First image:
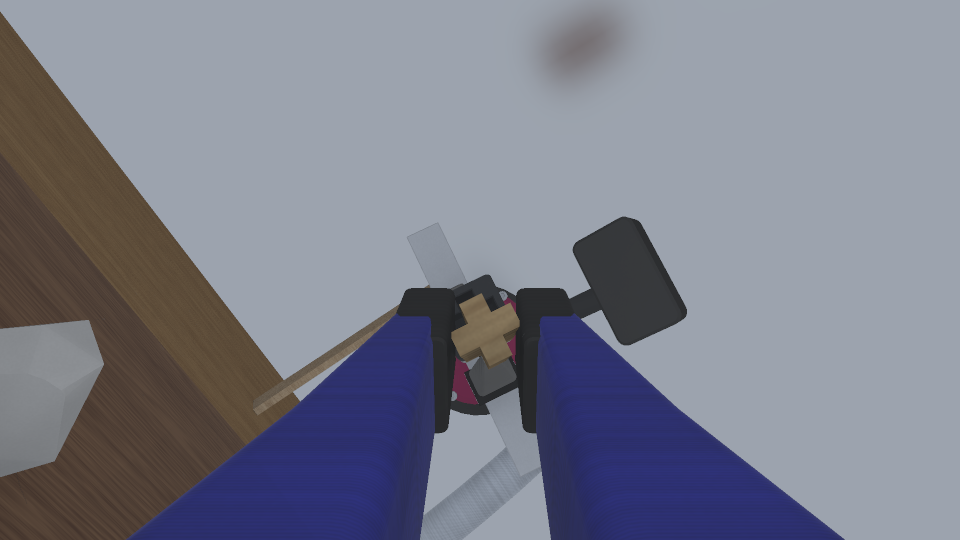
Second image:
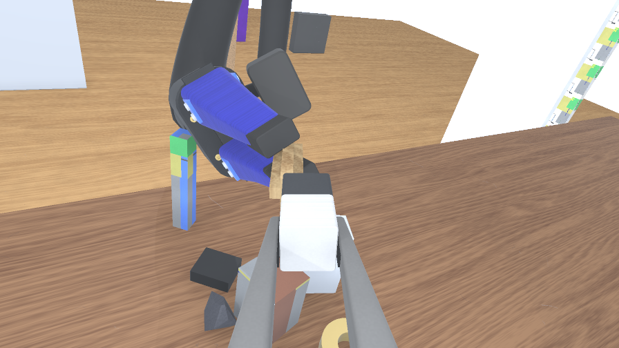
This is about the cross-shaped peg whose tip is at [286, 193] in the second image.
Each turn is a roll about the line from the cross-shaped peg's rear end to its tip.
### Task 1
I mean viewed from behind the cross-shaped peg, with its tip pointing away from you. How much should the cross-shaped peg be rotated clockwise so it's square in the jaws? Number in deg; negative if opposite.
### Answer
27
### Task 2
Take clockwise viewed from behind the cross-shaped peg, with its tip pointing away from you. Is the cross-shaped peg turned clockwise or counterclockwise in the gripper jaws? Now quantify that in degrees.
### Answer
27° counterclockwise
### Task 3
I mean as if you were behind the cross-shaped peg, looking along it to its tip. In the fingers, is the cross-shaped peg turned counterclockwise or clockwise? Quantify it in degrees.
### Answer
27° counterclockwise
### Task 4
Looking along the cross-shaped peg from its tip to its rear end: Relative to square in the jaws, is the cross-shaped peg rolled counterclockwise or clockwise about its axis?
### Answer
clockwise
